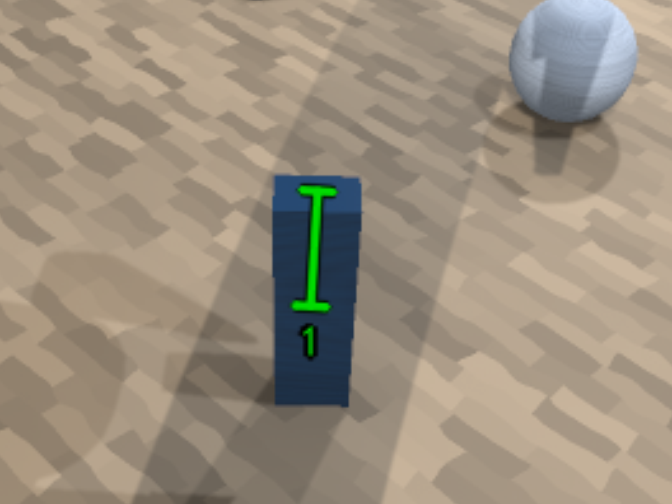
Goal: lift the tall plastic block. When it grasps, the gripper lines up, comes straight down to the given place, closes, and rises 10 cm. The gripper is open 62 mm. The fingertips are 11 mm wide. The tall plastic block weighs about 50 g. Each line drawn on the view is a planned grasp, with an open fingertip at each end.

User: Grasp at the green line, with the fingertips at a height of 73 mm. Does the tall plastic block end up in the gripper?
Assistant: Yes.
